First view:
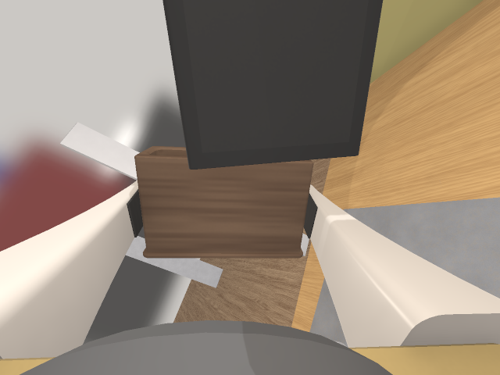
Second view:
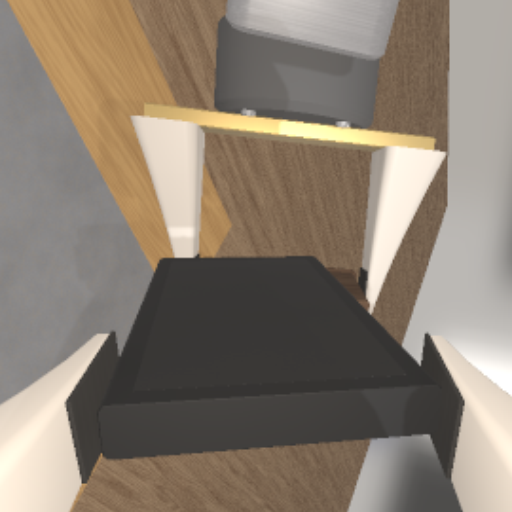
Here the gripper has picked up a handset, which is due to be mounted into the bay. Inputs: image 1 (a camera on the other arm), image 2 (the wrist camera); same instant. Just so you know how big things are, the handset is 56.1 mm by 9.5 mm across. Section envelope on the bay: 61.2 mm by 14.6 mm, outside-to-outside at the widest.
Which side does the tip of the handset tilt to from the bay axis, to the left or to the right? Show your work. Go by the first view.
Tip at [274, 158]
30 mm back along its center line: [275, 56]
If it were straight, that would be at [284, 57]
The difference has a component of 9.5 px to the left
At about 3.47 px/mm, that's 9.5 / 3.47 = 2.7 mm
Its back end leans asin(2.7 / 30) = 5° that way, so its tip points to the right
Answer: Right
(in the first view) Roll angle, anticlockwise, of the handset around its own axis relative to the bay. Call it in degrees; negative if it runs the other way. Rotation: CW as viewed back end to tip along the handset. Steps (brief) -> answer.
Across its tip, its midline runs from [189, 165] to [352, 152]
Matched to the bay, that would run from [190, 163] to [355, 154]
So it's rolled about 5° anticlockwise
Answer: 5
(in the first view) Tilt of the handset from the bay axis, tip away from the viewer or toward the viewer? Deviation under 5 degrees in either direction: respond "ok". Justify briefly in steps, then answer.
If it were straight, the handset would be seen about 77° from end-on
It's seen about 74° from end-on
Its back end leans 77 - 74 = 3° toward the viewer, so its tip points away from the viewer
Answer: ok
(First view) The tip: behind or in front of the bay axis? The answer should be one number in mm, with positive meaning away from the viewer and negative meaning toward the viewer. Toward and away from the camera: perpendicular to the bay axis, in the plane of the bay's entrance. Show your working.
The first view: tip at [274, 158], bay at [227, 153]
The second view: tip at [240, 270], bay at [280, 321]
Let g be the gap along the axis, d the offset away from the first view's camera, and s the offset to the right in the first view
s ≈ 17.7 mm
In the first view it looks -1.2 mm out along the axis: 0.98 g + 0.21 d - 0.02 s = -1.2
In the second view it looks -19.5 mm out along the axis: 0.34 g + 0.92 d - 0.21 s = -19.5
Solving: g = 3.1 mm, d = -18.3 mm
Answer: -18.3
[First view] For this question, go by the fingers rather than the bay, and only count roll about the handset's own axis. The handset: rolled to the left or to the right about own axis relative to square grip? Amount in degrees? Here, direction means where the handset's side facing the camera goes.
0 degrees
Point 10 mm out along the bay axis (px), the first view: [228, 128]
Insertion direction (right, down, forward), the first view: [-0.05, 0.94, 0.35]
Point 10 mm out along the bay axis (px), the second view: [281, 330]
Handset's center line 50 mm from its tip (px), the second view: [250, 308]
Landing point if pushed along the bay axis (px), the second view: [240, 268]
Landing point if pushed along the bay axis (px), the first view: [273, 167]
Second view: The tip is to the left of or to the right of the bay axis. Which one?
Left
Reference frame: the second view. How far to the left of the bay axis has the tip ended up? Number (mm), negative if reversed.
15.4
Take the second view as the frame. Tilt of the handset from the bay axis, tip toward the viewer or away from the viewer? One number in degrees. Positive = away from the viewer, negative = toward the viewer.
3
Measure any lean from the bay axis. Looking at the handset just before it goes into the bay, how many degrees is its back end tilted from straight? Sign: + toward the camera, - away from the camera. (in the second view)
+3°
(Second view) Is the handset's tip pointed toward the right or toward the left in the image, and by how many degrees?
Toward the left, 6°
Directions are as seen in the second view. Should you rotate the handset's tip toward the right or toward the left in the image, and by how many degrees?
Toward the right, 6°
